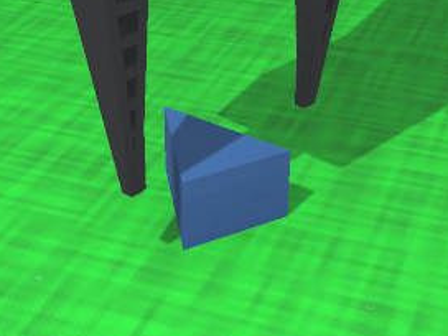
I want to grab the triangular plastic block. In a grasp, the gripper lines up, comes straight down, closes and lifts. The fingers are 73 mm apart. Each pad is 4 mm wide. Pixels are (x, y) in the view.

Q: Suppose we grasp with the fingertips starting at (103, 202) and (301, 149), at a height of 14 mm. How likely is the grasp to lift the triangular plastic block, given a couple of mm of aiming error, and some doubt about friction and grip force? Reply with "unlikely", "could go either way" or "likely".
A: likely
